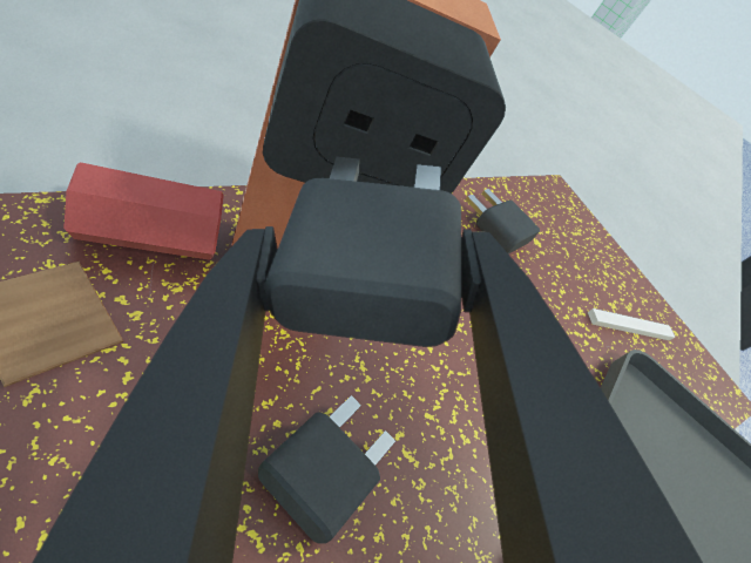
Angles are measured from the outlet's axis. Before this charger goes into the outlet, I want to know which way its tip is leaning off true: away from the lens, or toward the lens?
Away from the lens

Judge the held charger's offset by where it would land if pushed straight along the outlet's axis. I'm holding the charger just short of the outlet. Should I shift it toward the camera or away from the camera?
I should shift it away from the camera.

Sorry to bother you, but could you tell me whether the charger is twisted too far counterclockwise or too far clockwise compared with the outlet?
Counterclockwise

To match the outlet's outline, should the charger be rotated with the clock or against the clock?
with

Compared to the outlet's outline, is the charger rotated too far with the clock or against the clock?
against

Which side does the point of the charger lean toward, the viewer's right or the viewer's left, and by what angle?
The viewer's right, 8°

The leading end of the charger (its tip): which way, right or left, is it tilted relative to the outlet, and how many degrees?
Right, 8°

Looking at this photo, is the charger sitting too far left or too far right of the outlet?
It's sitting too far left.

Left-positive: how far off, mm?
1.6 mm
